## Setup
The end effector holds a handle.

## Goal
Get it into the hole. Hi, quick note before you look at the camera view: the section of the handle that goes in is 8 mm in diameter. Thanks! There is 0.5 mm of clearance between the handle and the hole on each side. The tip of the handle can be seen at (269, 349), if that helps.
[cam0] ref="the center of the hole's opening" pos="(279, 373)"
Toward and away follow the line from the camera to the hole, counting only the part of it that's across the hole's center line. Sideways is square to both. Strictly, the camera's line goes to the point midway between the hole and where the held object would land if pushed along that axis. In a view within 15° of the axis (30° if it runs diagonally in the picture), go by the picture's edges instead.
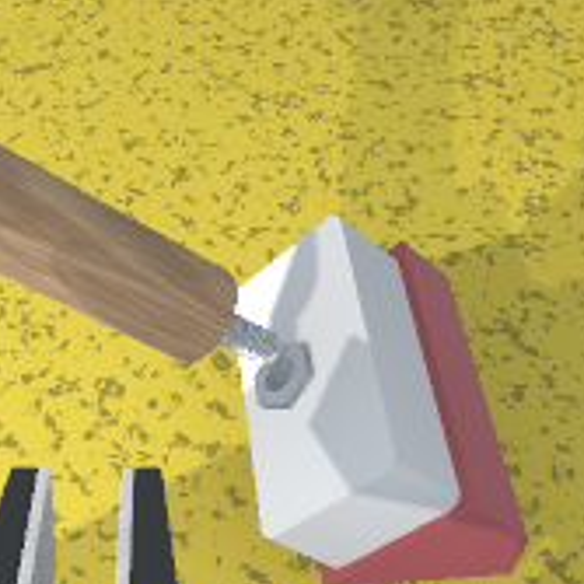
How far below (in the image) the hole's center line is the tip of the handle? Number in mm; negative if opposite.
-3
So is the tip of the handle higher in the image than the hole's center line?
Yes
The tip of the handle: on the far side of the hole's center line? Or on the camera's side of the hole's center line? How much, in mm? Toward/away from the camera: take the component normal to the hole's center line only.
4 mm to the far side
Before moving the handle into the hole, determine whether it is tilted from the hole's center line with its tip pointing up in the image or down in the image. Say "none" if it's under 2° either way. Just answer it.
Up
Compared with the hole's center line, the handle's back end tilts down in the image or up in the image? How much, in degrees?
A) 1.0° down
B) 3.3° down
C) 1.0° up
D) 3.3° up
B
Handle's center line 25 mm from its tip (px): (186, 307)
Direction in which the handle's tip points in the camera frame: [0.76, 0.30, 0.57]
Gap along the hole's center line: 3 mm
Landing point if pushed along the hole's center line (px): (277, 354)
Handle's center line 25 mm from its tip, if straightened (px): (189, 301)
